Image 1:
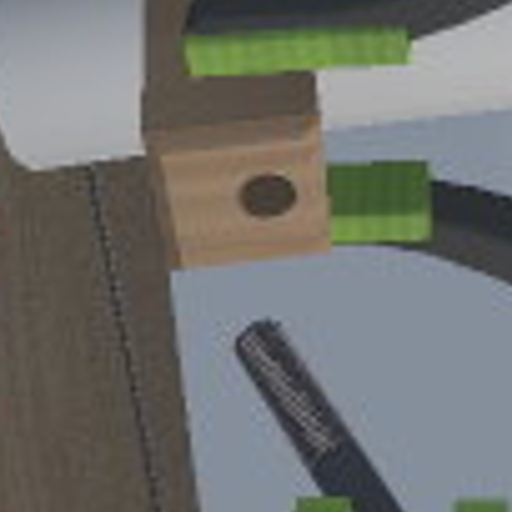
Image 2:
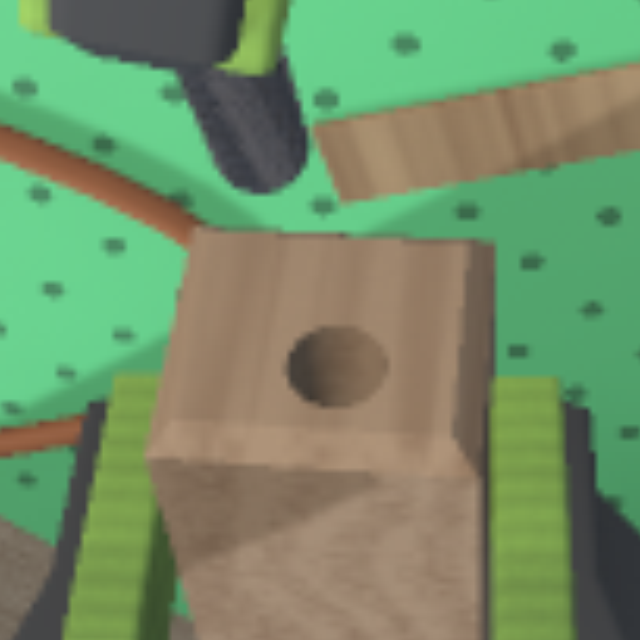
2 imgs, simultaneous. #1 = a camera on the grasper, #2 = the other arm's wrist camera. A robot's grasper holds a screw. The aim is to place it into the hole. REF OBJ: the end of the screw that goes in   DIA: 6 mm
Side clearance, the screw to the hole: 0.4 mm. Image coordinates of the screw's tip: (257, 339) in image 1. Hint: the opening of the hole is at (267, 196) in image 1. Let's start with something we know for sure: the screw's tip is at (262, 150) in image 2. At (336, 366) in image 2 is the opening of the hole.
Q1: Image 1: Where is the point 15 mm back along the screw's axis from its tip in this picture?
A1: (319, 435)

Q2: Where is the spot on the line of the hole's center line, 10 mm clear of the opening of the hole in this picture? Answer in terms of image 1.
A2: (272, 258)

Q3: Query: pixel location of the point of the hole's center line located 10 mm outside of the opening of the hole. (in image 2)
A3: (326, 273)

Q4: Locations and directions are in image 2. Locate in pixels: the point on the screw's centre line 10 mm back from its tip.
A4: (238, 83)

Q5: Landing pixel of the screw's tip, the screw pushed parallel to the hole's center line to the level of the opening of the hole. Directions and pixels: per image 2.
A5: (287, 332)

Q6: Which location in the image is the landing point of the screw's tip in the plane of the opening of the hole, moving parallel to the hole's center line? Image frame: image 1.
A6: (248, 221)

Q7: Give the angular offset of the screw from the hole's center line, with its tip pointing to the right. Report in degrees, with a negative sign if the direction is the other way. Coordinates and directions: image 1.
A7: -21

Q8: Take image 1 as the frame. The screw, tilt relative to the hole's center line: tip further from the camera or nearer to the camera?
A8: Further

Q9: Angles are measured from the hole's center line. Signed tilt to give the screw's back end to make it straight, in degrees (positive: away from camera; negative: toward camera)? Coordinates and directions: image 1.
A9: +2°

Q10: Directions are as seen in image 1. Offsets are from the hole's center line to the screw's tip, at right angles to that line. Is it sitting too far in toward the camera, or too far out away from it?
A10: Too far out away from it

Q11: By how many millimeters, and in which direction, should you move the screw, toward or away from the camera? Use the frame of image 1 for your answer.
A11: 4 mm toward the camera
